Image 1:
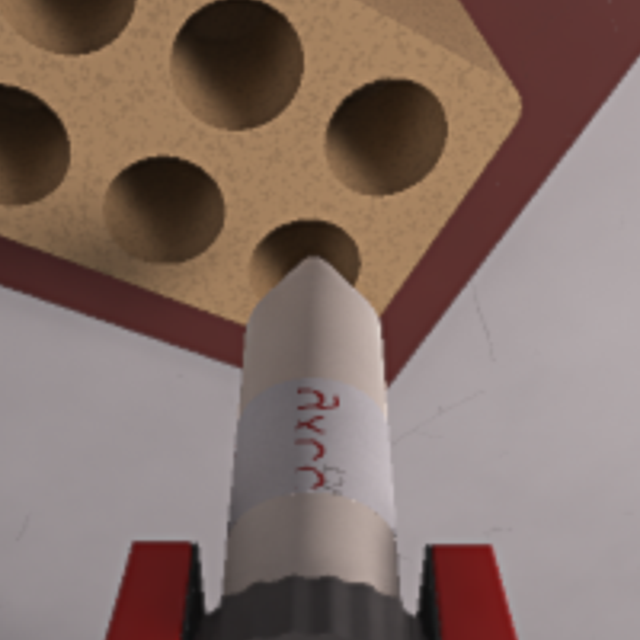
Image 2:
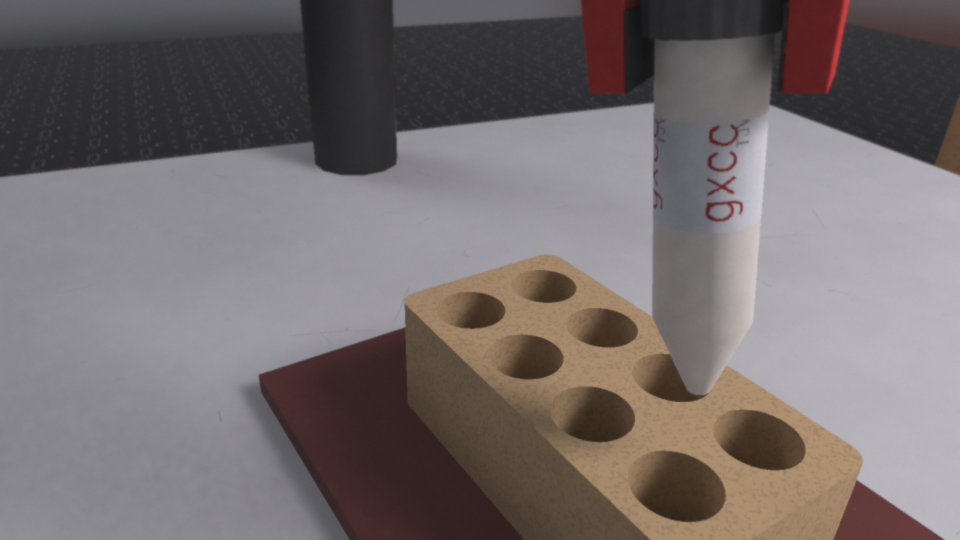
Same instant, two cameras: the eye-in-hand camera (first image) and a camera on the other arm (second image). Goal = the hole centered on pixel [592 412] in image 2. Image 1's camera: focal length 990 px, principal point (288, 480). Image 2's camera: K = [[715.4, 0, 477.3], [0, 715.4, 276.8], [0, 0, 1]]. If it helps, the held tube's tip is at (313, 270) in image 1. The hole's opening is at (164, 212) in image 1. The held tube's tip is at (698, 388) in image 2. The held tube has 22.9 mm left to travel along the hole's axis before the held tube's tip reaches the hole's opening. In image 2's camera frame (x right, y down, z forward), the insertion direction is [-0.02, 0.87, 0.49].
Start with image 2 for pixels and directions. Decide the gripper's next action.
Tilt the held tube's tail end 8 deg to the right and 3 deg nearer to the camera, pivoting on its tip. Move the held tube 28.8 mm to the left and 7.7 mm further from the camera. Then push it straight in.
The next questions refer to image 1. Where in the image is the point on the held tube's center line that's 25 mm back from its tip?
(313, 343)
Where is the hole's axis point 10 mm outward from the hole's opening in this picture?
(166, 237)
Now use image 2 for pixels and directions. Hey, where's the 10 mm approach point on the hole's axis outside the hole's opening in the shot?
(595, 387)
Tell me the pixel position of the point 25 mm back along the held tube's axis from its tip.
(701, 309)
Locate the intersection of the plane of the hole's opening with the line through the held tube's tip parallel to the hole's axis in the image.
(684, 449)
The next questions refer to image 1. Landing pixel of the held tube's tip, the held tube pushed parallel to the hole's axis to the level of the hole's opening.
(299, 212)
